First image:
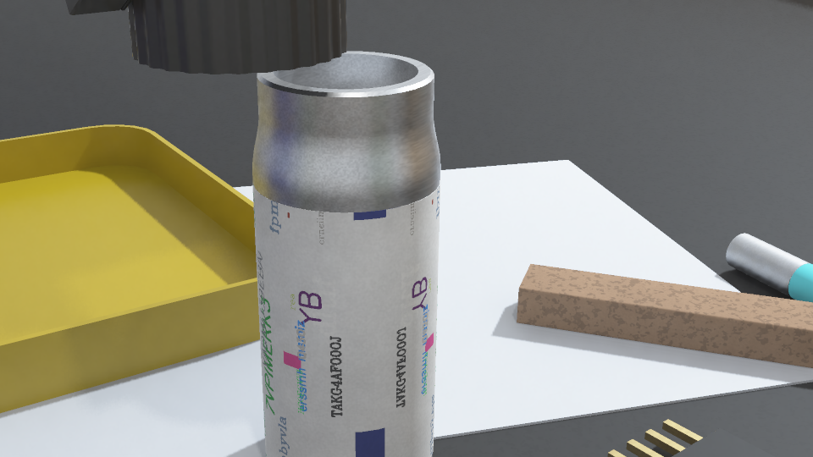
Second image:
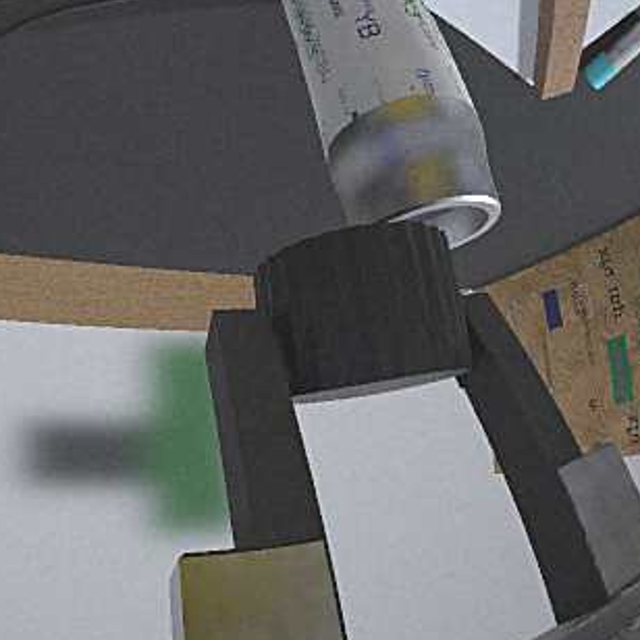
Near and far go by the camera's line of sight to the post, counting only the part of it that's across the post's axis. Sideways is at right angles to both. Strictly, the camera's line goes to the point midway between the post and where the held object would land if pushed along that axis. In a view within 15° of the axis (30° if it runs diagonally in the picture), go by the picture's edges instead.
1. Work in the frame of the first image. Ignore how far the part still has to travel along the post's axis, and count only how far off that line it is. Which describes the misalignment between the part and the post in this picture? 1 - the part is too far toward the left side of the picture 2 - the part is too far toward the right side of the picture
1

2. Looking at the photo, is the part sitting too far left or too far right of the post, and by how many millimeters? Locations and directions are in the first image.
Too far left, 23.7 mm

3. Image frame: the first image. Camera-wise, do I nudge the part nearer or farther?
farther

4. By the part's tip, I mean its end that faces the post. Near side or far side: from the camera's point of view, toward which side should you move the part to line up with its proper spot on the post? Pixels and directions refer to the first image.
Far side
